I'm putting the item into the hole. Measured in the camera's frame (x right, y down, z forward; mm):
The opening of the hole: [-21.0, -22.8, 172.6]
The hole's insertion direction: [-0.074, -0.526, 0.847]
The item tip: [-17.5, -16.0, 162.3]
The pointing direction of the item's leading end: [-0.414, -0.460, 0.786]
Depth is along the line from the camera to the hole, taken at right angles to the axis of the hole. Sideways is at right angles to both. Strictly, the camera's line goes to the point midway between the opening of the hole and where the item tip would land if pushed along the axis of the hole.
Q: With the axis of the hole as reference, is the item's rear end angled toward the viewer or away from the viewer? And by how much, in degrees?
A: 4° toward

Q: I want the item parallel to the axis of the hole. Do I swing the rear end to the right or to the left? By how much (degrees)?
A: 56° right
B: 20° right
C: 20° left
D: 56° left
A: C

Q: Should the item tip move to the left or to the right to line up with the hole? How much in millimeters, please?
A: 2.6 mm left

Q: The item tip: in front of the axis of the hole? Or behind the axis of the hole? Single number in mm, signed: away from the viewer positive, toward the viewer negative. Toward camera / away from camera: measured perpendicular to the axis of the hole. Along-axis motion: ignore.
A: 0.1
